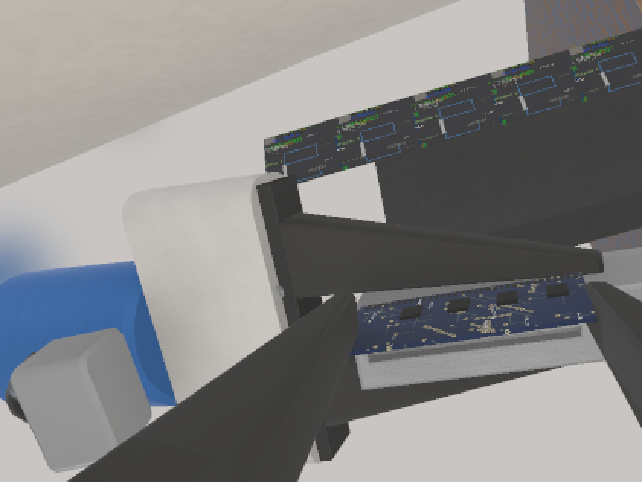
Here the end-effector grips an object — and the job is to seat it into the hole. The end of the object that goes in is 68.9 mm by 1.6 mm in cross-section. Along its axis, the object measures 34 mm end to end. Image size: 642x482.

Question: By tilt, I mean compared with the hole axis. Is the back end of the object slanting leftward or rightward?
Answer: It slants leftward.
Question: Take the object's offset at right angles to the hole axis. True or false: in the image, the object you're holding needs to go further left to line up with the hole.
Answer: False
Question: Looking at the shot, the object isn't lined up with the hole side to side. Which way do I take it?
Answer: Right
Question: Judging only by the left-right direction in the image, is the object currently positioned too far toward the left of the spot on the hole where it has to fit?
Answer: Yes
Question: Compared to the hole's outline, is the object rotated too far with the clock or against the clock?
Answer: against
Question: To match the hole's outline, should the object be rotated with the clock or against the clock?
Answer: with
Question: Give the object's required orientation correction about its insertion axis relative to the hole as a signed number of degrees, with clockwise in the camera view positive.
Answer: 3°
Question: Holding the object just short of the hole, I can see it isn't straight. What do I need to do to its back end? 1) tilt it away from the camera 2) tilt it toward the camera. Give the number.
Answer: 2
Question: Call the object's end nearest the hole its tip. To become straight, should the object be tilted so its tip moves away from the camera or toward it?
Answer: It should be tilted so its tip moves away from the camera.
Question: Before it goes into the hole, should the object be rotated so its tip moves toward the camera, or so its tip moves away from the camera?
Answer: It should be rotated so its tip moves away from the camera.
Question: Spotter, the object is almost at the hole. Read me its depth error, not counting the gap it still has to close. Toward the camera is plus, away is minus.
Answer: +20.5 mm
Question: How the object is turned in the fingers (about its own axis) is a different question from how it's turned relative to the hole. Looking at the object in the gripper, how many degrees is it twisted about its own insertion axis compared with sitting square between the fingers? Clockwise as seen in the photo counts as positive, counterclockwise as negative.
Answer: -8°
